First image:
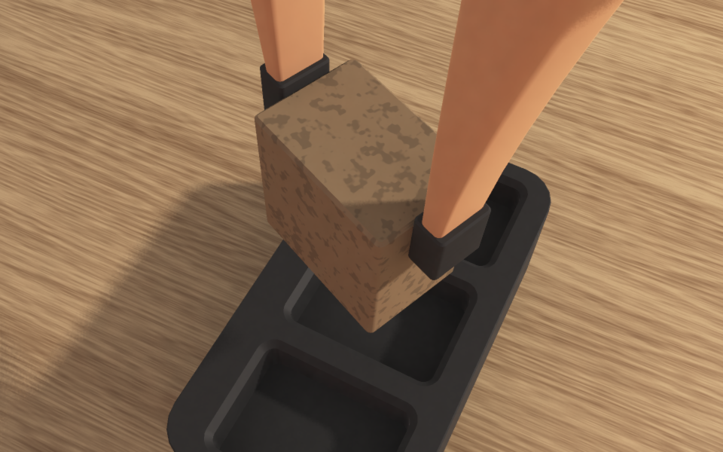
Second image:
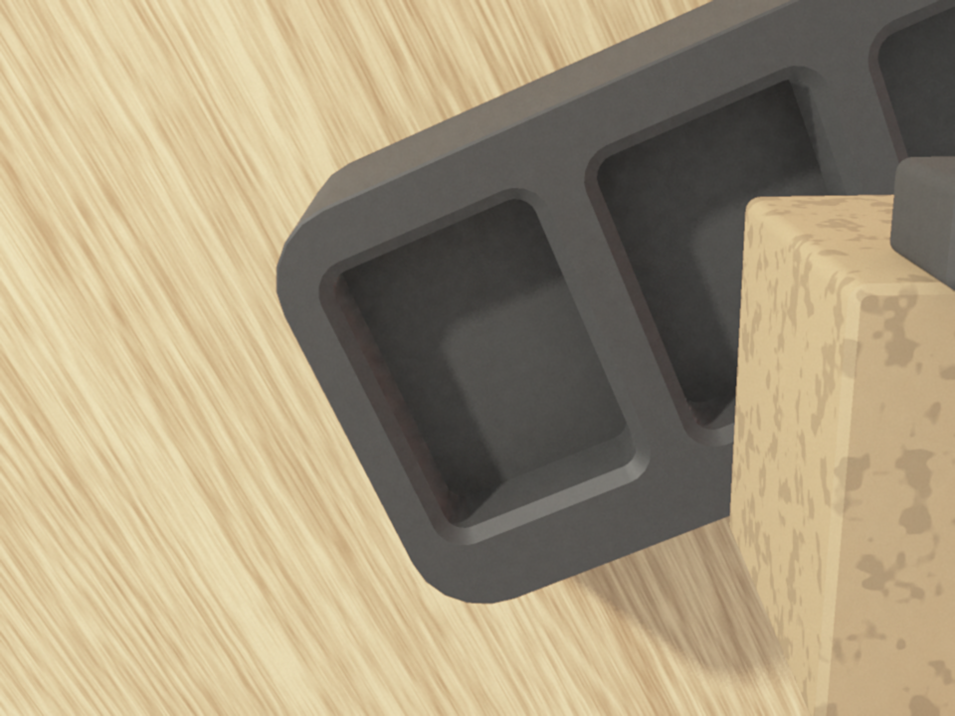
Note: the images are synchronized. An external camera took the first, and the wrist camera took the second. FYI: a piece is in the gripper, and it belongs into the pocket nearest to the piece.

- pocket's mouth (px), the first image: [381, 302]
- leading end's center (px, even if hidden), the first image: [358, 245]
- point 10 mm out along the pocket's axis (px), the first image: [381, 287]
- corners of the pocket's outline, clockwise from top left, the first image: [338, 231], [474, 291], [429, 383], [286, 314]
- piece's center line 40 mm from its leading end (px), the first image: [365, 151]
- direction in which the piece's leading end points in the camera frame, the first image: [-0.04, 0.52, 0.85]
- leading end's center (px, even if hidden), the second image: [856, 370]
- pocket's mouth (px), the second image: [753, 266]
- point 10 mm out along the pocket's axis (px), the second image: [769, 285]
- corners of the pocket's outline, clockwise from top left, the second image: [591, 167], [808, 72], [906, 360], [703, 441]
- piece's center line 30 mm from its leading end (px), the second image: [947, 468]
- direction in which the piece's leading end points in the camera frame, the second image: [0.02, -0.30, 0.95]
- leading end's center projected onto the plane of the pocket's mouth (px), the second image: [786, 293]
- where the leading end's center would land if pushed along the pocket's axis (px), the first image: [358, 303]
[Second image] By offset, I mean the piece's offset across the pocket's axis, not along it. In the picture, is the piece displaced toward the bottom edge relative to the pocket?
Yes
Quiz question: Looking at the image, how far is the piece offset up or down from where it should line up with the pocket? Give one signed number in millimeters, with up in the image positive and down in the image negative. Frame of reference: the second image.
-4 mm
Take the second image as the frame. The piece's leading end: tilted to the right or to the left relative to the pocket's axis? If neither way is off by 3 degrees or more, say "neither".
neither
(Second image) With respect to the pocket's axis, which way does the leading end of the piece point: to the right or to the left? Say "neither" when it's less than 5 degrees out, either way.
neither
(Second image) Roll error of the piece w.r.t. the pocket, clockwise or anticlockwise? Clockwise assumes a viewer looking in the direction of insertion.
clockwise
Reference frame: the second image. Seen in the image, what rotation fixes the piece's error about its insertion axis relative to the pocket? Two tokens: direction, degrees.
anticlockwise 23
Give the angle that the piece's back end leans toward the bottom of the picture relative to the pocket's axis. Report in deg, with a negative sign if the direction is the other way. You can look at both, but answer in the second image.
-2
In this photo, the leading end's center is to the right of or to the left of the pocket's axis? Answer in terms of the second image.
right
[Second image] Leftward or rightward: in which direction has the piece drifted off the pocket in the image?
Rightward
